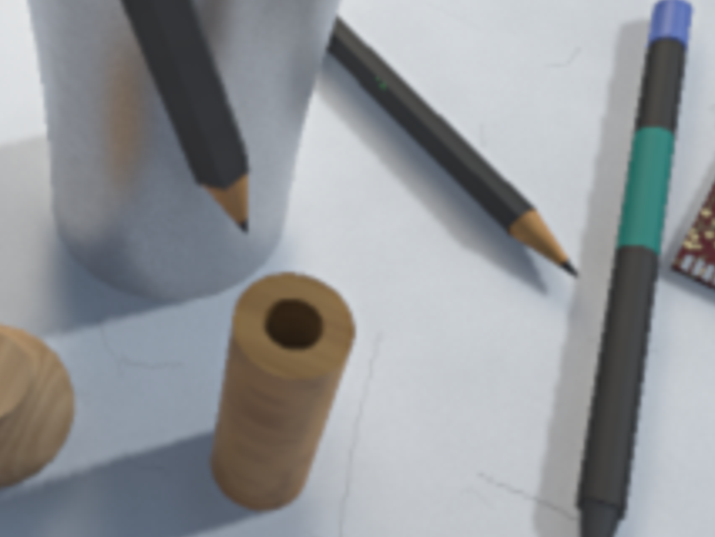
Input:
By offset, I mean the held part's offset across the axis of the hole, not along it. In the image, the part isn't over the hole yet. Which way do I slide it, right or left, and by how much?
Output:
Right, 9 mm

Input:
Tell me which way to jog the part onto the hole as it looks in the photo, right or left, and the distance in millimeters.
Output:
Right, 9 millimeters

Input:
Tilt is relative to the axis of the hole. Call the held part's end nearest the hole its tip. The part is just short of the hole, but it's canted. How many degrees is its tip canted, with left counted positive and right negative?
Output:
-17°

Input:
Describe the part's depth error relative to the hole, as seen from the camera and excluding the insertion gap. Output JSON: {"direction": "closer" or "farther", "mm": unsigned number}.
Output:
{"direction": "farther", "mm": 4}

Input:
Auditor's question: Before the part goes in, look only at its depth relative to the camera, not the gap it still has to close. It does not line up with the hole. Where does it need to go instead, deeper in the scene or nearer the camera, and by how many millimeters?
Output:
Nearer the camera, 4 mm

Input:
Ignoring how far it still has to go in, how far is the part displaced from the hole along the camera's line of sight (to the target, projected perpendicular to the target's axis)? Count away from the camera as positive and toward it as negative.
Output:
+4 mm
